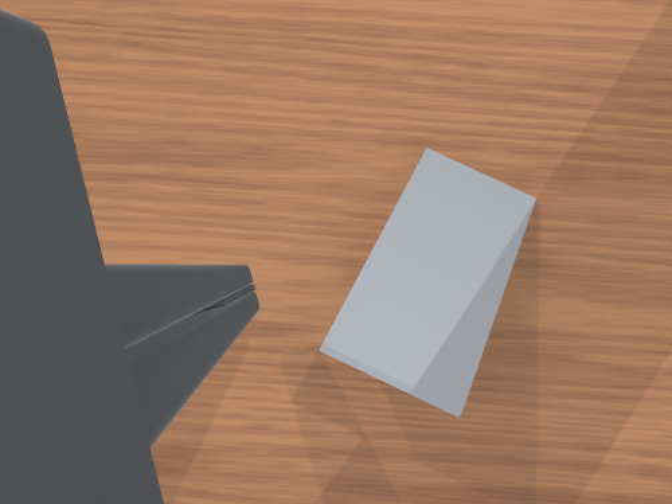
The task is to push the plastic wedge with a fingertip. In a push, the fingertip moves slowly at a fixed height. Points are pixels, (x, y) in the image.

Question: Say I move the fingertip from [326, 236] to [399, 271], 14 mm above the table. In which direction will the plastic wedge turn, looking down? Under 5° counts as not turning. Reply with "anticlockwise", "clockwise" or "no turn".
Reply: no turn
